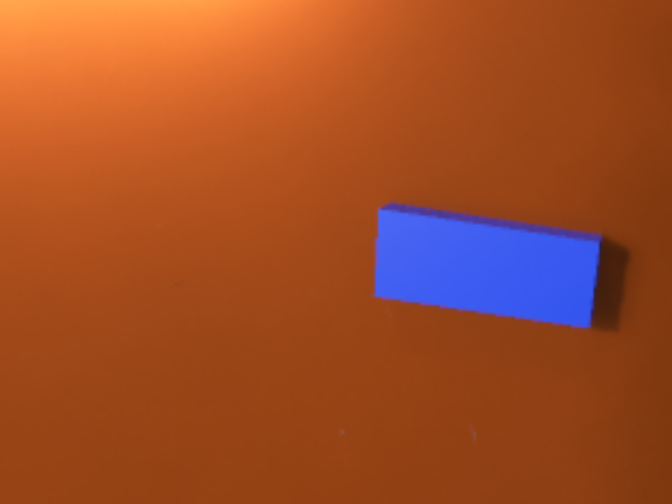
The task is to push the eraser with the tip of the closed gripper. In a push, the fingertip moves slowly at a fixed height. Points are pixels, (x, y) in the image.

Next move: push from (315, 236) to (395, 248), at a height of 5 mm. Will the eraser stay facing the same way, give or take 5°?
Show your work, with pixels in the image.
In the image, it goes mostly right.
The center of mass is at (489, 265).
The push's line passes through the center of mass.
Pushing right, through the center of mass, slides it with almost no turn.
Answer: Yes
